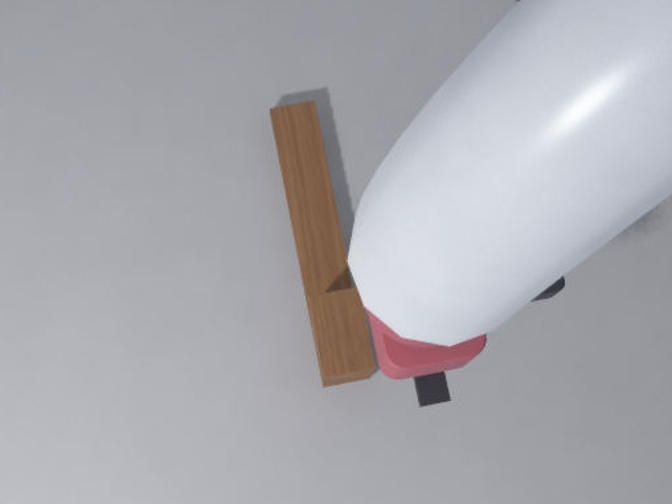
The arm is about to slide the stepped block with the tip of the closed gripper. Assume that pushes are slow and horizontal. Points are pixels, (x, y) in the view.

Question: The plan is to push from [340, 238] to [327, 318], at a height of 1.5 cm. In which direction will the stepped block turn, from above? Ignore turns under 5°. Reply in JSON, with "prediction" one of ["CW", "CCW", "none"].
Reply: {"prediction": "none"}
